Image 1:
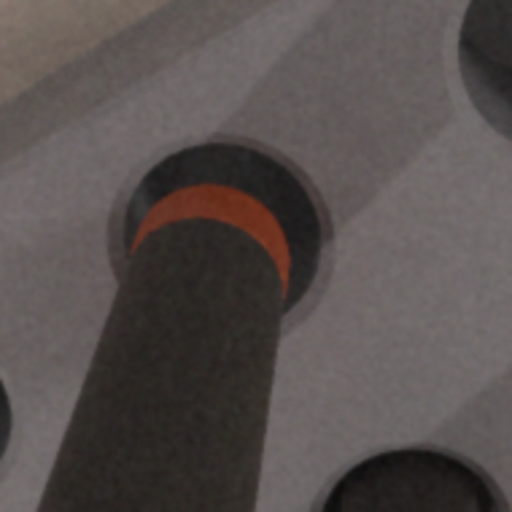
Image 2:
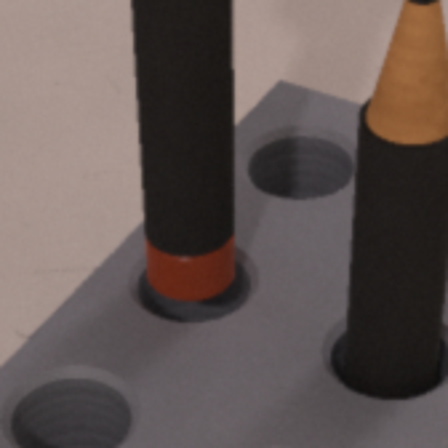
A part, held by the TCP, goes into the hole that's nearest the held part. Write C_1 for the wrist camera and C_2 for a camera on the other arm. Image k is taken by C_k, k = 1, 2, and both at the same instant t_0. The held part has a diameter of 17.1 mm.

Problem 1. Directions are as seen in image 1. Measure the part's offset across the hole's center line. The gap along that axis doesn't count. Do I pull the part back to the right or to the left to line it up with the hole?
right
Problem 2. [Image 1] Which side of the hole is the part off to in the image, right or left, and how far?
Left, 0.6 mm
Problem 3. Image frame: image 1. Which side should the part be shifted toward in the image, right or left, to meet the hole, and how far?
Right, 0.6 mm
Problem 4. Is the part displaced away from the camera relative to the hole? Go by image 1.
Yes
